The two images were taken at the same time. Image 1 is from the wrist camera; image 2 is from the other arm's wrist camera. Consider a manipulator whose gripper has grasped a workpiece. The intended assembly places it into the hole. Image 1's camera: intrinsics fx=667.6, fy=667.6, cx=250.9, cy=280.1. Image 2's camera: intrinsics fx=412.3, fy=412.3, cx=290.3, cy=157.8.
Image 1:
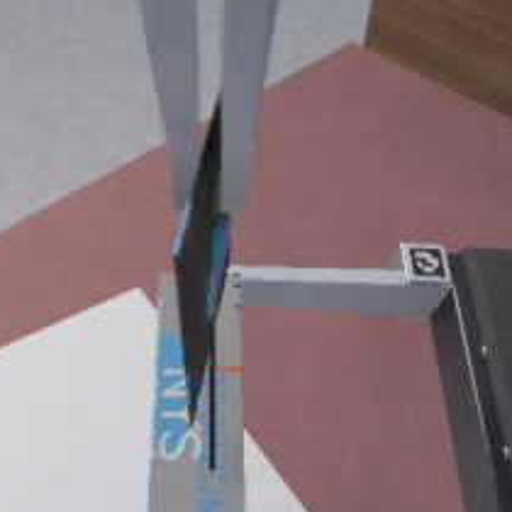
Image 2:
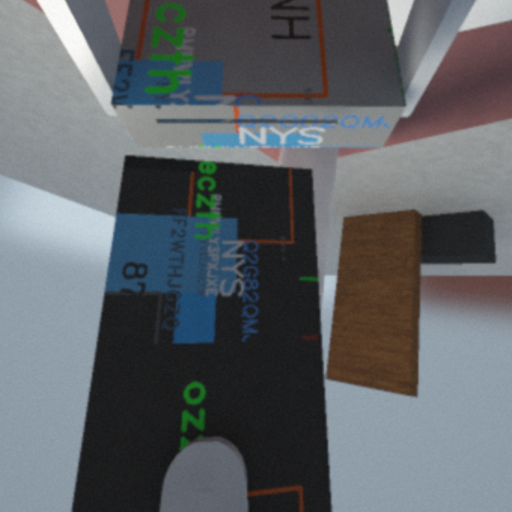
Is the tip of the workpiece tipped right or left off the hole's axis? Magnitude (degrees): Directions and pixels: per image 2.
0°

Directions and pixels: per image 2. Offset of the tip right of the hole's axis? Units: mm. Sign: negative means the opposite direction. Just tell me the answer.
-7.2

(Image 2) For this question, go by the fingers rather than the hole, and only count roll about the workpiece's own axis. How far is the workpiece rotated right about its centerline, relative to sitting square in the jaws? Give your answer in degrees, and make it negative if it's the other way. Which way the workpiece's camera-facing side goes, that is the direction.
12

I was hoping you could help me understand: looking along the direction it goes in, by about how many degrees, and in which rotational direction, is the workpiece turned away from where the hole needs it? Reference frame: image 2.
11° clockwise

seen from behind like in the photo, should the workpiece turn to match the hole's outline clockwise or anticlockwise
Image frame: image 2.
anticlockwise

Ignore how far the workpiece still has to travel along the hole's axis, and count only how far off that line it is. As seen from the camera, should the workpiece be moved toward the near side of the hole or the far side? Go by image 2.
near
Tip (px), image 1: (211, 339)
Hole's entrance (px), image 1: (213, 380)
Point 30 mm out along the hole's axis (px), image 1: (214, 336)
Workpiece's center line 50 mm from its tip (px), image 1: (210, 243)
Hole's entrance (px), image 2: (249, 121)
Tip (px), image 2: (223, 162)
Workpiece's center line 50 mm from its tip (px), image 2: (216, 351)
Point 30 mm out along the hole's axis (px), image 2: (247, 216)
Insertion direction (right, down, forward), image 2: [-0.03, -0.90, 0.43]
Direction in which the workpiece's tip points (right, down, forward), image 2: [-0.03, -0.91, 0.42]
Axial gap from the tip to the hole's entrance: 13.5 mm
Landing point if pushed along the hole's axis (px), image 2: (225, 122)
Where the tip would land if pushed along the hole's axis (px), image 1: (210, 358)

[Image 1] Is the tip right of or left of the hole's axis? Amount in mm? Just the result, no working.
Left, 1.0 mm
